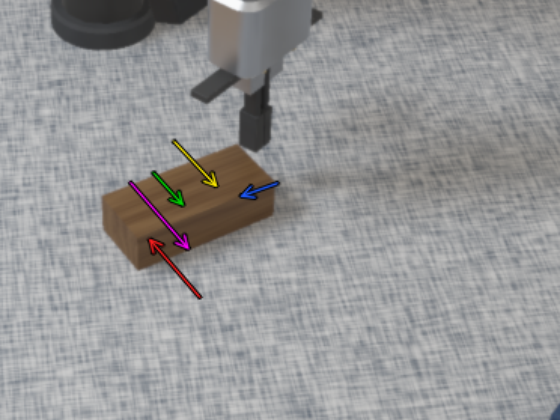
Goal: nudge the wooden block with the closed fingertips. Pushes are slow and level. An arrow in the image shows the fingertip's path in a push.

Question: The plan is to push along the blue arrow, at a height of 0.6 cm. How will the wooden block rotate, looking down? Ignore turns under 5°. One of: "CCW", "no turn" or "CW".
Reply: no turn

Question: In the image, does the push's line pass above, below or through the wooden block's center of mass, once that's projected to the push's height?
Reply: Through it

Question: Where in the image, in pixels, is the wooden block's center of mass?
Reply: (188, 205)

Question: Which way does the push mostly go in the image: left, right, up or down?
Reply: left

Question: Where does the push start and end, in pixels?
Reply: From (277, 183) to (241, 195)
